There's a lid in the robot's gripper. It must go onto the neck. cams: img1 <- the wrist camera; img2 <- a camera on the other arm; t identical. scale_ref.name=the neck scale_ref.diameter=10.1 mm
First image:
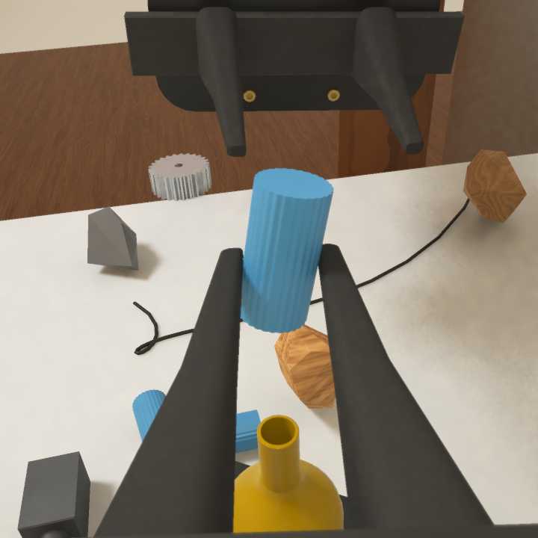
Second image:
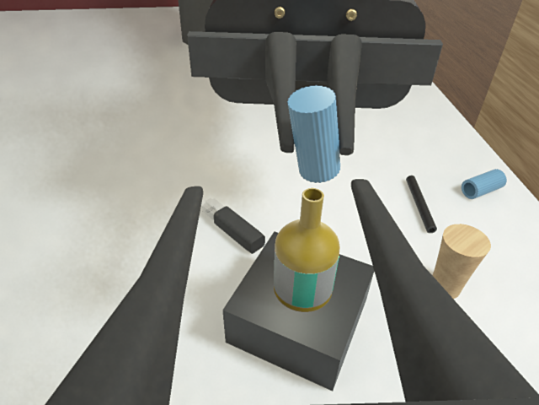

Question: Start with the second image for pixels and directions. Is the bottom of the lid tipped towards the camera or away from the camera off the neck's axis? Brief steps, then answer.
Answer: Bottom at (319, 168)
30 mm back along its center line: (311, 103)
If it were straight, that would be at (327, 99)
The difference has a component of 4.2 px towards the camera
At about 1.41 px/mm, that's 4.2 / 1.41 = 3.0 mm
Its back end leans asin(3.0 / 30) = 6° that way, so its bottom points away from the camera
Answer: Away

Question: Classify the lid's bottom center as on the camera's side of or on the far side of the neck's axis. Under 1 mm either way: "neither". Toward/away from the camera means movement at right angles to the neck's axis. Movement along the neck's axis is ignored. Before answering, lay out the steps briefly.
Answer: The second image: bottom at (319, 168), neck at (313, 194)
The first image: bottom at (272, 312), neck at (277, 430)
Let g be the gap along the axis, d the offset away from the second image's camera, and s the offset to the right in the second image
s ≈ 1.5 mm
In the second image it looks 10.4 mm out along the axis: 0.77 g + 0.64 d = 10.4
In the first image it looks 26.4 mm out along the axis: 0.64 g - 0.77 d + 0.1 s = 26.4
Solving: g = 24.7 mm, d = -13.5 mm
Answer: Camera's side

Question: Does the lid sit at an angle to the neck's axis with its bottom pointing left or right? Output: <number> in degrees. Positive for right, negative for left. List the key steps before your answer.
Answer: Bottom at (319, 168)
30 mm back along its center line: (311, 103)
If it were straight, that would be at (327, 99)
The difference has a component of 15.3 px left
At about 2.91 px/mm, that's 15.3 / 2.91 = 5.3 mm
Its back end leans asin(5.3 / 30) = 10° that way, so its bottom points right
Answer: +10

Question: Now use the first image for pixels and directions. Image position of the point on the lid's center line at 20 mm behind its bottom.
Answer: (285, 235)

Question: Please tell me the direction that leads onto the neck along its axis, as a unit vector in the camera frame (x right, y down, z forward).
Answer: [0.05, 0.82, 0.56]

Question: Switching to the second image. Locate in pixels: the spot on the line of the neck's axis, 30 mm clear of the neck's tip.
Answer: (319, 138)

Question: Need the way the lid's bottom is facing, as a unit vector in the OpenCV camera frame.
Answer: [0.18, 0.69, 0.70]

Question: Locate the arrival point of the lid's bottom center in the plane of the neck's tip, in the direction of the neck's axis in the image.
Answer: (314, 215)

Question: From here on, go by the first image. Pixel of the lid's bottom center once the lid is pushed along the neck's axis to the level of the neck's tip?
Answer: (276, 388)

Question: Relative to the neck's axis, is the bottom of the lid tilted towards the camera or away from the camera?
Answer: Towards

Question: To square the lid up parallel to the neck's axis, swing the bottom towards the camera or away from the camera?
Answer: Away
